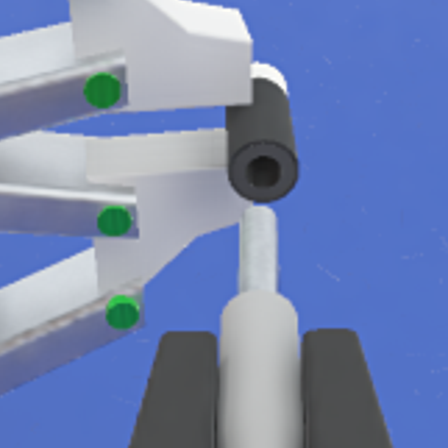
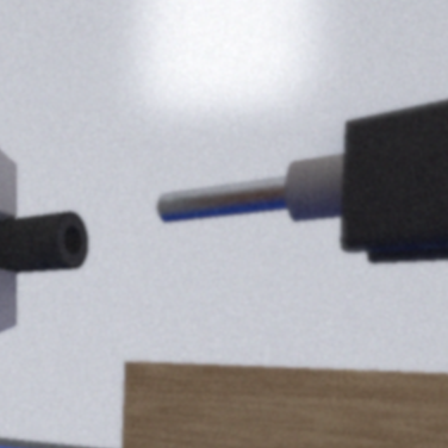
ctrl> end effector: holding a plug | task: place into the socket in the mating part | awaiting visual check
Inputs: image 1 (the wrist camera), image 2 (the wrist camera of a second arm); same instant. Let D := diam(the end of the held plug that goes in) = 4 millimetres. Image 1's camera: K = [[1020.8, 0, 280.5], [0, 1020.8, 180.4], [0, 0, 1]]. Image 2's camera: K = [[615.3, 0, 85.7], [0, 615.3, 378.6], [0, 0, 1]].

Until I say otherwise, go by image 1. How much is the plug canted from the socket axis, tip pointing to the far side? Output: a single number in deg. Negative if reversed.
0

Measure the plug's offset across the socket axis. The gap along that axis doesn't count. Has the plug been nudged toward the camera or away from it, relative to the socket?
Toward it

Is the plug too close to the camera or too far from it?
Too close
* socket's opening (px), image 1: [263, 172]
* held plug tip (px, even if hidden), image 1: [258, 218]
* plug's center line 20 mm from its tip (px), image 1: [259, 334]
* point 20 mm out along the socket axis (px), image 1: [272, 263]
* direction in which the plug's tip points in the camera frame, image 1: [-0.02, -0.49, 0.87]
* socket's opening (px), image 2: [72, 240]
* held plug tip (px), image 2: [161, 208]
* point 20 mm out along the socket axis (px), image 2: [194, 228]
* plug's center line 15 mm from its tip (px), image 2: [269, 194]
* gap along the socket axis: 15.6 mm
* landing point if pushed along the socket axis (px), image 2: [67, 220]
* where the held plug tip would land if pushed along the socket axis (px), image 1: [253, 151]

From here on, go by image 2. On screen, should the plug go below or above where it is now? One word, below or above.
below

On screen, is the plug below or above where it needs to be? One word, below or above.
above
